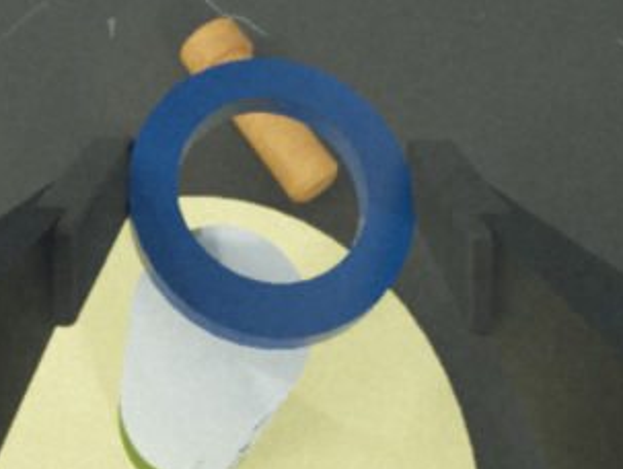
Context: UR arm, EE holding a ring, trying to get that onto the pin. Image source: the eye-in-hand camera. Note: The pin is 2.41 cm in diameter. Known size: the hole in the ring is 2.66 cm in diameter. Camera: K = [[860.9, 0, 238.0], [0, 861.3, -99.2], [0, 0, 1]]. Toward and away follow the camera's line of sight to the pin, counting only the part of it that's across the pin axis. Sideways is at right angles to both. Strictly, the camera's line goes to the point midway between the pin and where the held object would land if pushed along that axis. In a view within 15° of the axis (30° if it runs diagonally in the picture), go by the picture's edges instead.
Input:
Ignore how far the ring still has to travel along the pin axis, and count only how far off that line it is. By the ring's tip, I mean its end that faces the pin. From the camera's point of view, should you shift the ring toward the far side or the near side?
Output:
The near side

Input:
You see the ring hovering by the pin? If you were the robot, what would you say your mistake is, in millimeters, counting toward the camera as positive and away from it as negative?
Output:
-16.8 mm

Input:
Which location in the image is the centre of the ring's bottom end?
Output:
[267, 197]

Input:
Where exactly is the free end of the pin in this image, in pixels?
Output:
[222, 315]

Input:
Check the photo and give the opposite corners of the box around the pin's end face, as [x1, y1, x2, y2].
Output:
[129, 224, 312, 420]

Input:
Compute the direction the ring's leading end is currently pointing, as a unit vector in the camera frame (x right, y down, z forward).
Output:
[-0.13, 0.67, 0.73]

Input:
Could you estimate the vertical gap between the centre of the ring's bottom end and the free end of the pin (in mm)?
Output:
1.4 mm

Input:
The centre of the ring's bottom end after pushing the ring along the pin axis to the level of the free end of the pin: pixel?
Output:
[266, 201]
